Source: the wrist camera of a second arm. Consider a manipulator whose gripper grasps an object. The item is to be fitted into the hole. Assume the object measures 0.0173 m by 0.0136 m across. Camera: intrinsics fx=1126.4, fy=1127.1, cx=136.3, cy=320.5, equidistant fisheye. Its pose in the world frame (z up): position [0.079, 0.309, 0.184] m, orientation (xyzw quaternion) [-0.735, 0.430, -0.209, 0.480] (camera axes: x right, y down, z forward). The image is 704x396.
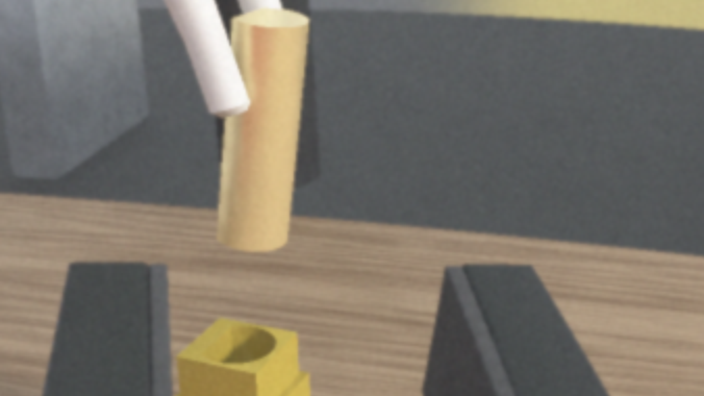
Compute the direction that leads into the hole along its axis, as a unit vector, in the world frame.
[0.00, 0.00, -1.00]
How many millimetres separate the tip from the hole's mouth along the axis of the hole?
29 mm
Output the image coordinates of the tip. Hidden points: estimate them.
[250, 235]
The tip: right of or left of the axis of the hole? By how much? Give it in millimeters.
Right, 5 mm
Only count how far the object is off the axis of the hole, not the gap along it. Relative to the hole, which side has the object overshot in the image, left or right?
Right
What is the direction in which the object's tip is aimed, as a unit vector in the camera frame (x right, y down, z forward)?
[-0.04, 0.87, 0.50]
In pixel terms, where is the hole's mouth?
[237, 344]
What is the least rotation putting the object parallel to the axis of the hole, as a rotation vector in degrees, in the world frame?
[-8, -2, 0]
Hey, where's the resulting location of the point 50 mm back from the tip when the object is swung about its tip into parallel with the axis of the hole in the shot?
[234, 24]
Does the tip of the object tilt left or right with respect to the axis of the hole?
Left
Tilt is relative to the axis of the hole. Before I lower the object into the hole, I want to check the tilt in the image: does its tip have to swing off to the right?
Yes
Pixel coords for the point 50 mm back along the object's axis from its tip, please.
[268, 26]
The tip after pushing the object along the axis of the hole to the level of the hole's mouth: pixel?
[257, 346]
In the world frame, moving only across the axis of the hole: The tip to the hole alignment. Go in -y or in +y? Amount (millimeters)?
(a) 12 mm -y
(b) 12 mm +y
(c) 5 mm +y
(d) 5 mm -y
c
